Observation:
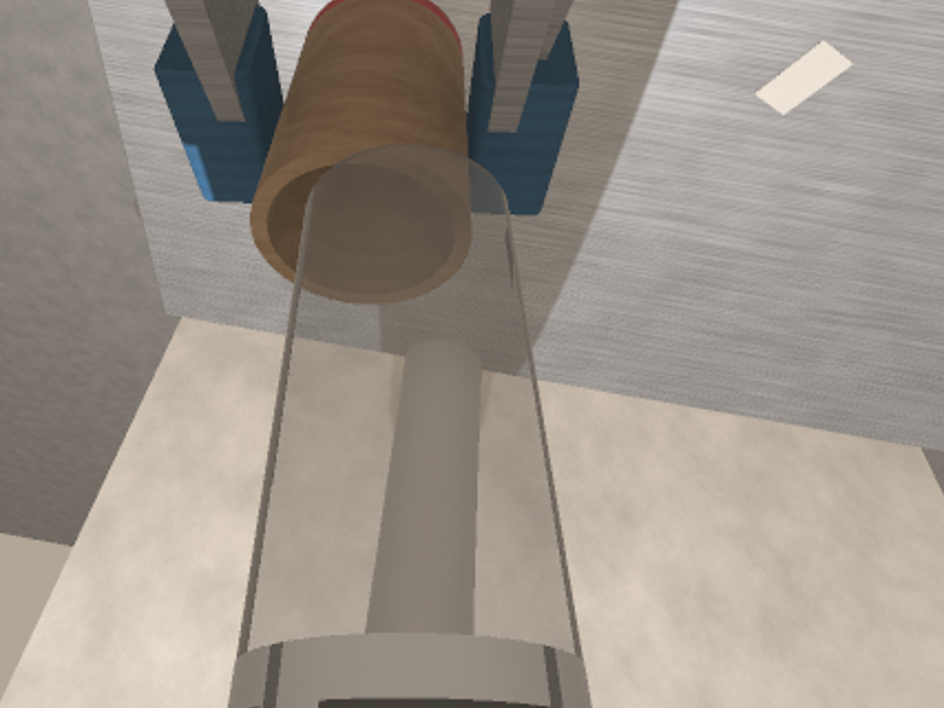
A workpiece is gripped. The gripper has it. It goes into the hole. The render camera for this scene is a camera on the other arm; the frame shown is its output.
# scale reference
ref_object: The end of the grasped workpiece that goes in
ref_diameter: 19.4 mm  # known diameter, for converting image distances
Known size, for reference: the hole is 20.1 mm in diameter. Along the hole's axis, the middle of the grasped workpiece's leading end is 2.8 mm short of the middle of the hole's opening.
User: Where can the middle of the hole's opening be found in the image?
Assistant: (360, 235)
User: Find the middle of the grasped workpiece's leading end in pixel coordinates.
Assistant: (407, 214)
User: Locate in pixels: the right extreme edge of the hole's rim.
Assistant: (453, 244)
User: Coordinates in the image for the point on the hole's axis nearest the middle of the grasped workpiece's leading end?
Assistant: (358, 255)
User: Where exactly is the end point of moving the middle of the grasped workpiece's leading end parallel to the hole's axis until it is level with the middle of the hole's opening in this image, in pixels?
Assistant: (408, 194)
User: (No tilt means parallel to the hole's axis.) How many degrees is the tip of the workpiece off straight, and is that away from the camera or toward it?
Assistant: 1.9°, toward the camera
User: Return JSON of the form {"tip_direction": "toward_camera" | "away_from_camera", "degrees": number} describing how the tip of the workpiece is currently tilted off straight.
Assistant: {"tip_direction": "toward_camera", "degrees": 1.9}
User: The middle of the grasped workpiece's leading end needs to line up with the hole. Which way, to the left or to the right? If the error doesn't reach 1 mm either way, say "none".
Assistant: Left
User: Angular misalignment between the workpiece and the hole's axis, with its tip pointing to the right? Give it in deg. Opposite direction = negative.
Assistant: -2.7
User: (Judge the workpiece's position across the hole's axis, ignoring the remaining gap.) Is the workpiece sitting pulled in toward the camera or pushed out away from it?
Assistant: Pulled in toward the camera, 6.6 mm.
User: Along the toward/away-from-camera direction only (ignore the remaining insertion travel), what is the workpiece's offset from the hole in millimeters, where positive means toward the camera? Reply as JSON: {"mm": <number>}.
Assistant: {"mm": 6.6}
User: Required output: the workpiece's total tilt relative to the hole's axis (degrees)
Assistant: 3.3 deg
